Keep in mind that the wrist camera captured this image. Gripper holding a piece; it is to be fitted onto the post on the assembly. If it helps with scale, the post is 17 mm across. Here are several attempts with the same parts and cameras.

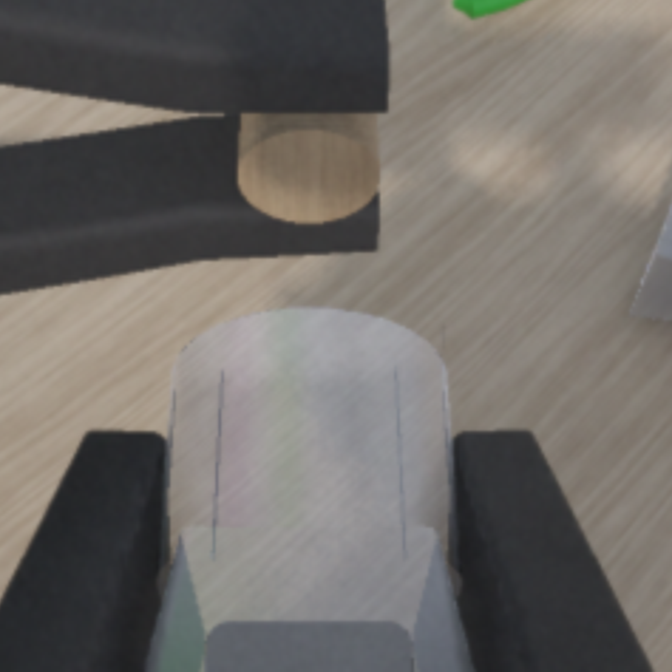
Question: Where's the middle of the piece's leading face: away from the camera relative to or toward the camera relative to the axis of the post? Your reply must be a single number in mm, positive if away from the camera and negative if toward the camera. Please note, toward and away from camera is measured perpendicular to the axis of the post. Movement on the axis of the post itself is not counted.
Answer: 0.0

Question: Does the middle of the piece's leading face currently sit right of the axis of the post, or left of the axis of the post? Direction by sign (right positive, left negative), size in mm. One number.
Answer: 0.0

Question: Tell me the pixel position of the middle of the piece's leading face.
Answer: (309, 381)

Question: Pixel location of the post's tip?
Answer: (309, 178)

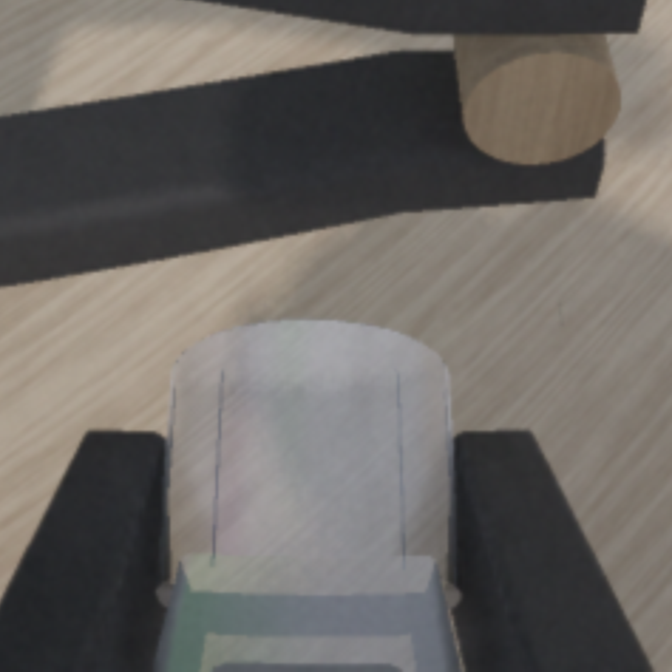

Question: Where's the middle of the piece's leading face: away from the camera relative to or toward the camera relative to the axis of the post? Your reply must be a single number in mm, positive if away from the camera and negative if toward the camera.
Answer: 13.4

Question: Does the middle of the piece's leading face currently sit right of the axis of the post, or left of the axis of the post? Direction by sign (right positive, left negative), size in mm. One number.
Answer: -26.6

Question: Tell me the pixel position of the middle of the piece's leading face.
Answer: (310, 381)

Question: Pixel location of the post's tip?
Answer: (543, 111)

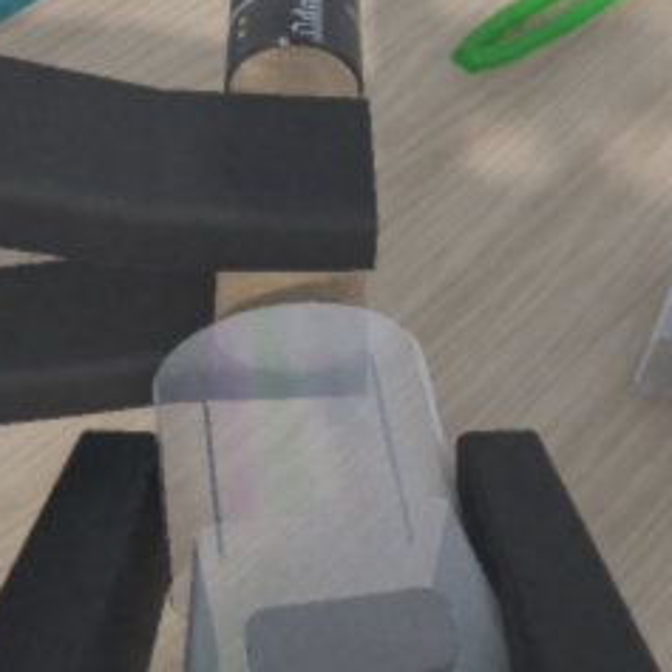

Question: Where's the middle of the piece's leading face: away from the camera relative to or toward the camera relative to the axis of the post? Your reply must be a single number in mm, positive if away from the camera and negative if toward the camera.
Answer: -3.1

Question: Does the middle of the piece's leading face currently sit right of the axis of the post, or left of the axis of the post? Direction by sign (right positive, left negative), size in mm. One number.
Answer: -0.1

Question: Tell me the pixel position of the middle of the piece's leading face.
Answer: (289, 383)

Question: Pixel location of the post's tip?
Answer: (290, 333)

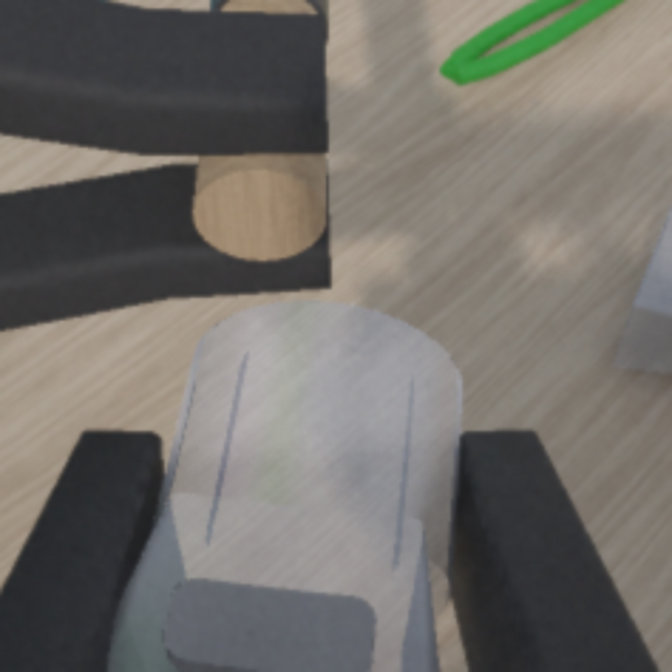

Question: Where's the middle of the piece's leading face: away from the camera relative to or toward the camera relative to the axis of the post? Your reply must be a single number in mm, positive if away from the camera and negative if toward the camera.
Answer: -7.9

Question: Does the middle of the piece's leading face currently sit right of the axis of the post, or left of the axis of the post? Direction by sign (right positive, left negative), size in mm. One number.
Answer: 8.0

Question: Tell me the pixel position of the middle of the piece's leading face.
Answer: (326, 383)

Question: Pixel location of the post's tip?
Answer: (259, 217)
